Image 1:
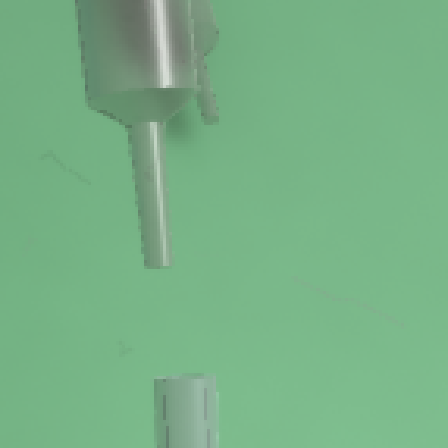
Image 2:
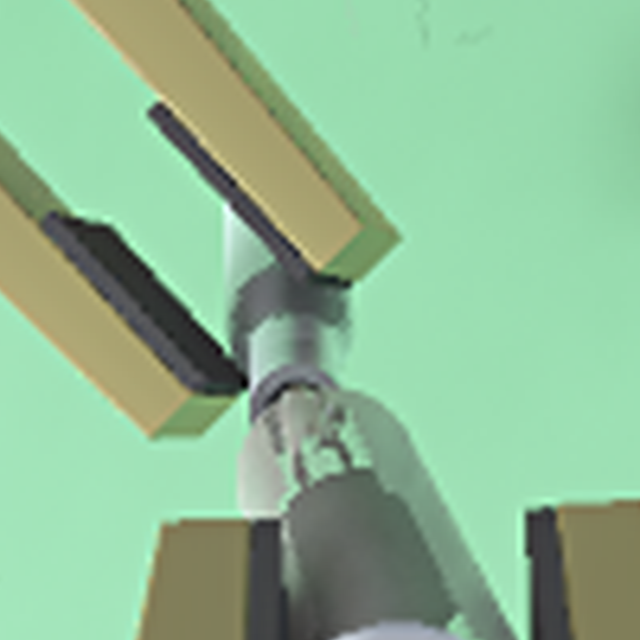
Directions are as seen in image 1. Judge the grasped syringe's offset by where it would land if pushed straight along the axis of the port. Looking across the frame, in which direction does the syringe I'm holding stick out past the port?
To the left.
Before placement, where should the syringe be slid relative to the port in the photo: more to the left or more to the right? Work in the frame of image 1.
It should be slid more to the right.
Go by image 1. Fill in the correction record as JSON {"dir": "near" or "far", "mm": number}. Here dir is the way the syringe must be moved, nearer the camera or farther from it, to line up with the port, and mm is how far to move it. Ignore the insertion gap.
{"dir": "far", "mm": 3}
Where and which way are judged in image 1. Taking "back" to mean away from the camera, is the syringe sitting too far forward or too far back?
too far forward
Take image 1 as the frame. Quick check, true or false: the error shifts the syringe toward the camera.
True
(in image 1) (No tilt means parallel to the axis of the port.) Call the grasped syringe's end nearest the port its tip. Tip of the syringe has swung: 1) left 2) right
2
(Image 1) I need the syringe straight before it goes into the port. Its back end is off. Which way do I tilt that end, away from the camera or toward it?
Toward the camera.
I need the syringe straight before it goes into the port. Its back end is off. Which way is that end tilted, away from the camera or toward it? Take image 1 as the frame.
Away from the camera.
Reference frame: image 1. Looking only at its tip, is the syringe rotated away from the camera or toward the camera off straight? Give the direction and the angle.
Toward the camera, 3°
